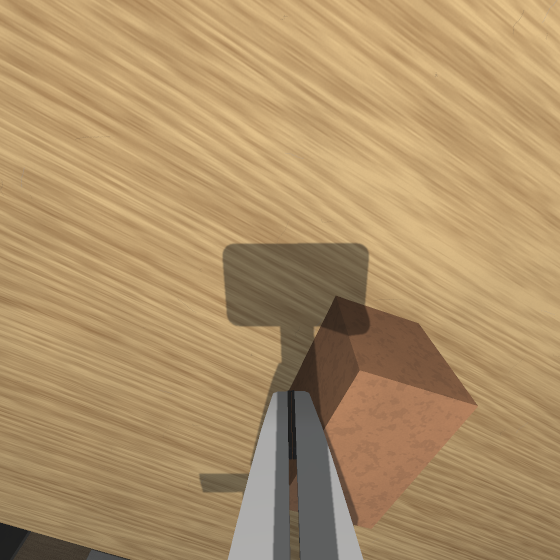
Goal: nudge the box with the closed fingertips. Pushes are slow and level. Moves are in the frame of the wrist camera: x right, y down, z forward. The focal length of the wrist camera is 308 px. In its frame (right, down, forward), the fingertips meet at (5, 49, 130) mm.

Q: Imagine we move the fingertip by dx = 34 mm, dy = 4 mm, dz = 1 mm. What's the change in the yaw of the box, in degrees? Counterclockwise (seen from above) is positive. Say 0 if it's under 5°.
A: -22

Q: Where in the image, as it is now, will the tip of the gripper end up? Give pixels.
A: (370, 403)

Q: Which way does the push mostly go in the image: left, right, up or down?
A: right
